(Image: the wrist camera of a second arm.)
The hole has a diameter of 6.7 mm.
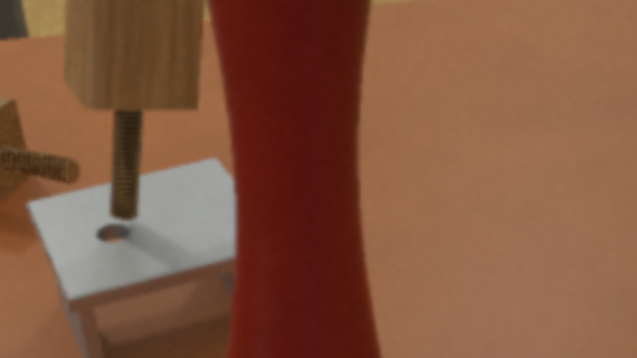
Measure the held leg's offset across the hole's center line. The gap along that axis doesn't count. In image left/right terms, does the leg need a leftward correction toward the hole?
Yes

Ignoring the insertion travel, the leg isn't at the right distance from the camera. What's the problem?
It's too far from the camera.

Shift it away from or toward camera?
Toward

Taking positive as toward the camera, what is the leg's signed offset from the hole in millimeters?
-1.9 mm

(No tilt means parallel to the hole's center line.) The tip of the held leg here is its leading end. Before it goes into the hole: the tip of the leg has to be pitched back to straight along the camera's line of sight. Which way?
Away from the lens

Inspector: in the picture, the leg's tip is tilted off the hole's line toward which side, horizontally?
Left

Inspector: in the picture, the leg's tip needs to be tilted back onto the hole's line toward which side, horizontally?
Right

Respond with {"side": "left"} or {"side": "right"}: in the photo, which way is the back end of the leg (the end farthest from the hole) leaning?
{"side": "right"}
